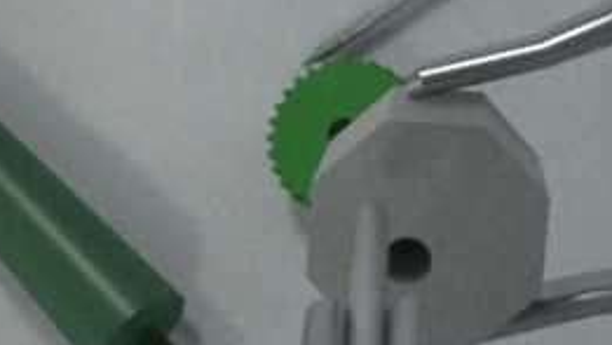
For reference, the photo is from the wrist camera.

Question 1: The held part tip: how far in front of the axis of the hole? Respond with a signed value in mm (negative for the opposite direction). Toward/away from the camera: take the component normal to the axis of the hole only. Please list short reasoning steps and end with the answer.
Leading end at (372,199), hole at (407,261)
Gap along the axis ≈ 5.2 mm
Pushed straight in, it lands at (375,187)
Its miss has a component of 66.7 px toward the viewer
Scale that way ≈ 8.03 px/mm
Offset = 66.7 / 8.03 = 8.3 mm
Answer: +8.3

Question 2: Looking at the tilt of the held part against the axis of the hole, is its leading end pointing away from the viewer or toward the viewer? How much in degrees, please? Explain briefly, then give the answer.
If it were straight, the held part would be seen about 17° from end-on
It's seen about 22° from end-on
Its back end leans 22 - 17 = 5° away from the viewer, so its leading end points toward the viewer
Answer: 5° toward

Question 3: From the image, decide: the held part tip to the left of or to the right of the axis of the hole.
left
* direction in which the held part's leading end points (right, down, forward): [-0.05, -0.25, 0.97]
